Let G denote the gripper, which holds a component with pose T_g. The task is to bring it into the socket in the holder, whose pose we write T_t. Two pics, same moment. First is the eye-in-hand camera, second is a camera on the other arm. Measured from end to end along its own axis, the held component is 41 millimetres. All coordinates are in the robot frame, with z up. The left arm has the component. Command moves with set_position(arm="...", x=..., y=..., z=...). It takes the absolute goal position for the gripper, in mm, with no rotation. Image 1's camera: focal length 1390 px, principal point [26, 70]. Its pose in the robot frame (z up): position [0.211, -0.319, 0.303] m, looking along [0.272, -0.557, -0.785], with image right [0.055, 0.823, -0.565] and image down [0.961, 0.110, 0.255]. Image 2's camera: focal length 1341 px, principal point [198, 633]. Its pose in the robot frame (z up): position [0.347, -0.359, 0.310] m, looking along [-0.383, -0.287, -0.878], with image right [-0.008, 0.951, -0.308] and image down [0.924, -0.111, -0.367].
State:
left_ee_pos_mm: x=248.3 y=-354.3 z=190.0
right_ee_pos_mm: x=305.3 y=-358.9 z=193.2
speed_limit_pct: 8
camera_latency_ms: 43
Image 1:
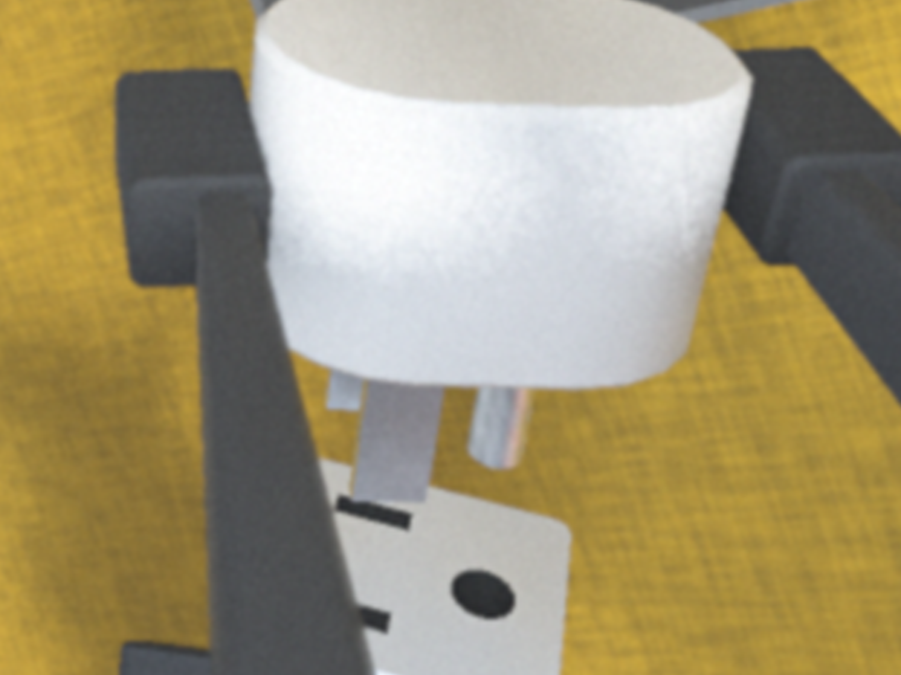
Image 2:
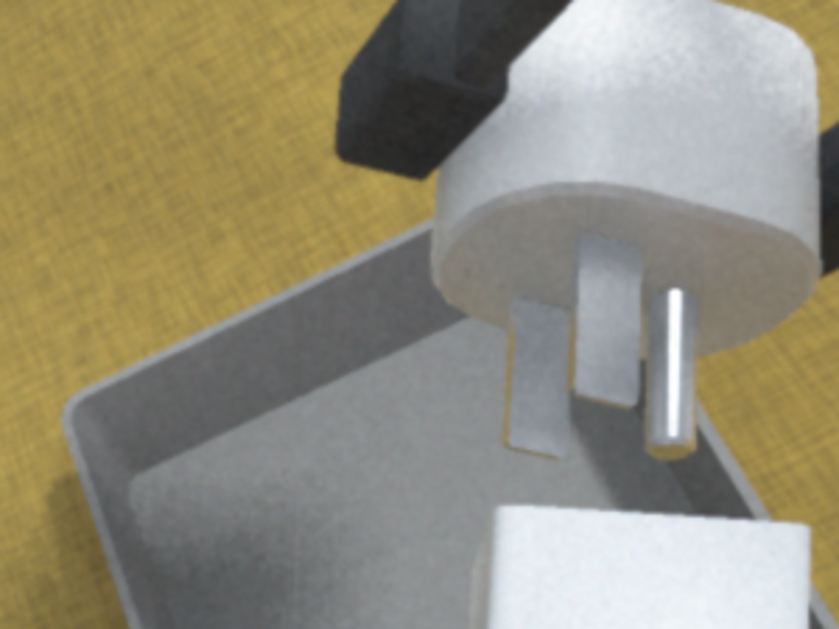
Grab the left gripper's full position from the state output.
x=248.3 y=-354.3 z=190.0

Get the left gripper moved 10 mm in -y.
set_position(arm="left", x=248.3, y=-364.3, z=190.0)
